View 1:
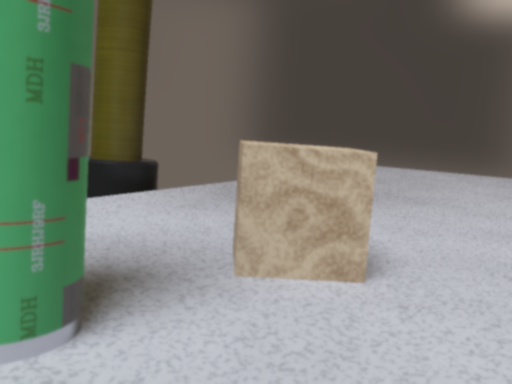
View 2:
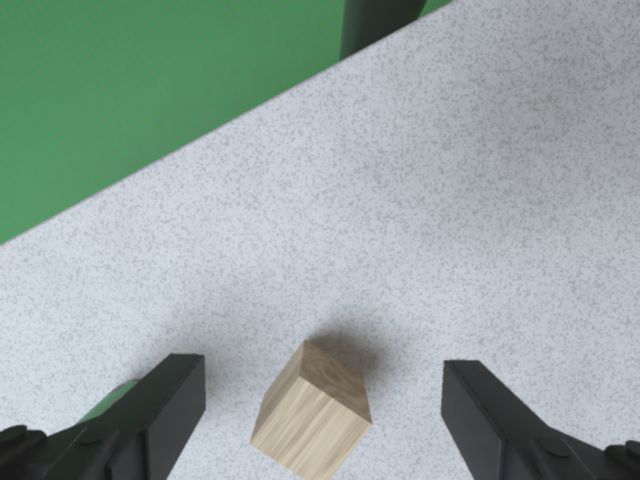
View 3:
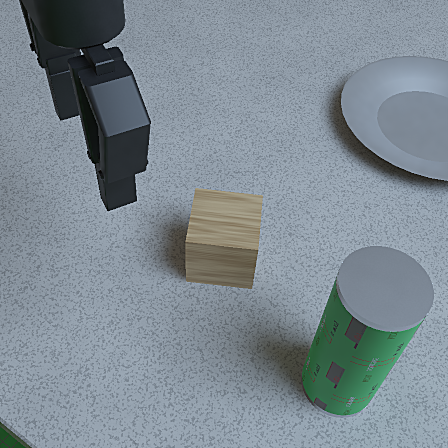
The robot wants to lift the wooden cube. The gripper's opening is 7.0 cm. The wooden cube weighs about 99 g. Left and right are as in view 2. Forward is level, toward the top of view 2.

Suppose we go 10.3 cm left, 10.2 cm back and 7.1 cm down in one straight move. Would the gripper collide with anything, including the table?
Yes
